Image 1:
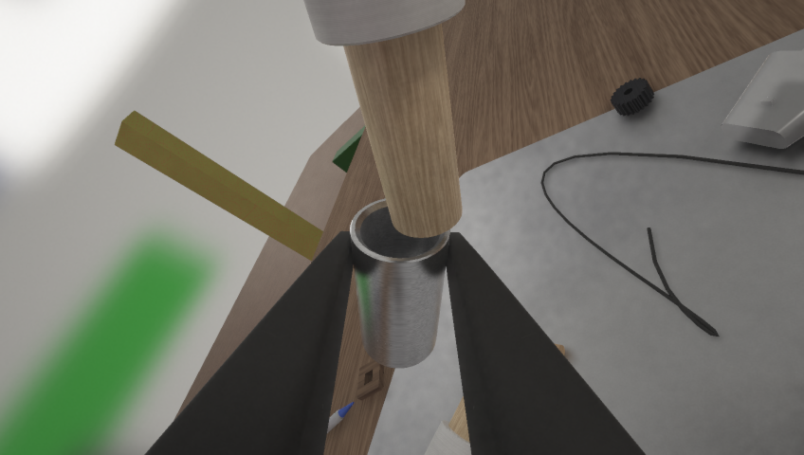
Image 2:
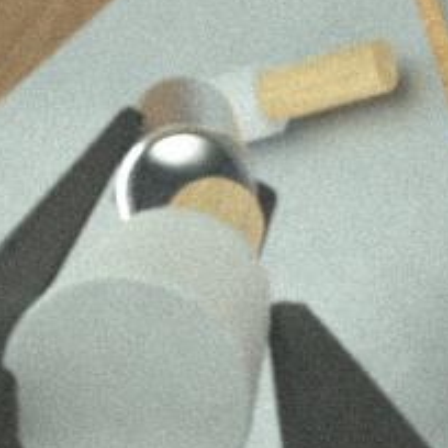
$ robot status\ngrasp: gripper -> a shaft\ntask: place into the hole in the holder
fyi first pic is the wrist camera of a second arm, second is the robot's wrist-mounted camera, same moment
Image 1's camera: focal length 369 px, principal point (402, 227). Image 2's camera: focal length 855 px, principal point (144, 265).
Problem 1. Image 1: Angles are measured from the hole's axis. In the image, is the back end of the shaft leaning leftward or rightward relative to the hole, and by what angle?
Leftward, 12°
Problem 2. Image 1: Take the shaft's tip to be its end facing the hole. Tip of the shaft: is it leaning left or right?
Right.
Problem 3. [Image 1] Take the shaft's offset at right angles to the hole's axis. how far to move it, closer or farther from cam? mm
farther, 1 mm
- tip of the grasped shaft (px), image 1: (426, 213)
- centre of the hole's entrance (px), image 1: (400, 225)
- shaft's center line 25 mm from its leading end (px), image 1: (411, 135)
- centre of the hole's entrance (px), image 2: (186, 193)
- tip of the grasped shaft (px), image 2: (214, 225)
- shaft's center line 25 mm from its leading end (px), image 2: (197, 257)
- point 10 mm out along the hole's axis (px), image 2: (187, 208)
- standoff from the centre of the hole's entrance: 6 mm
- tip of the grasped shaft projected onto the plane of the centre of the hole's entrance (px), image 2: (213, 216)
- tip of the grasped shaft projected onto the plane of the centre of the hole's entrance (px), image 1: (425, 229)
